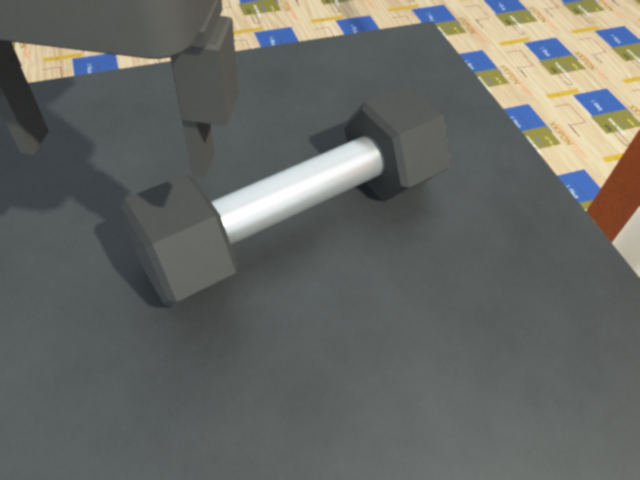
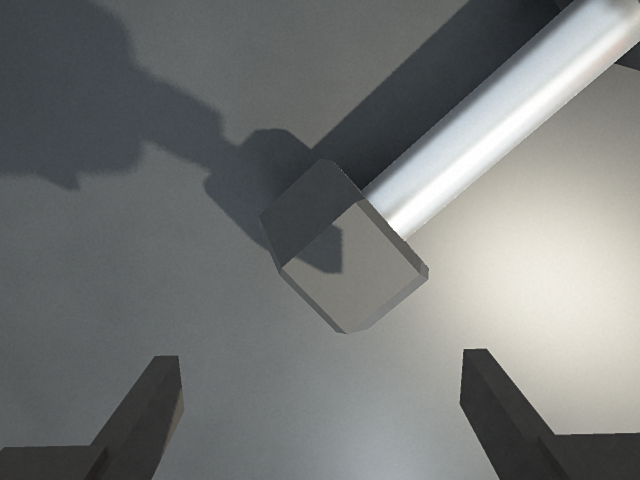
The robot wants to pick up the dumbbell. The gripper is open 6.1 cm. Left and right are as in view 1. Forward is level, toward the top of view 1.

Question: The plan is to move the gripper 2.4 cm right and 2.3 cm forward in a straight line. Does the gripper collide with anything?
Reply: No.
